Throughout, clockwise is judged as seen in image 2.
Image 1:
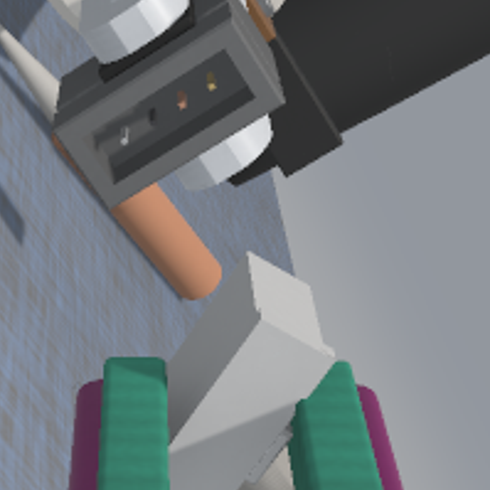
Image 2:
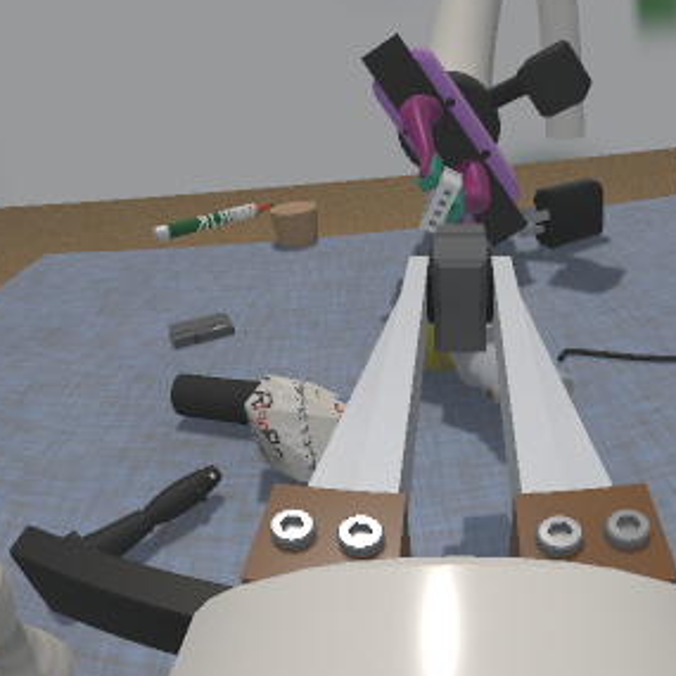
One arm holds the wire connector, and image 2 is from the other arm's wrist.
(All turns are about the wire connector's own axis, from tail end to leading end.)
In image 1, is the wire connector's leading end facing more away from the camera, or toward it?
away

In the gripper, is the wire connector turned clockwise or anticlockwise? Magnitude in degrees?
anticlockwise, 30°

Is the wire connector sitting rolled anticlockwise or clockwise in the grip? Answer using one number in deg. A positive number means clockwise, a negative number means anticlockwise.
-30
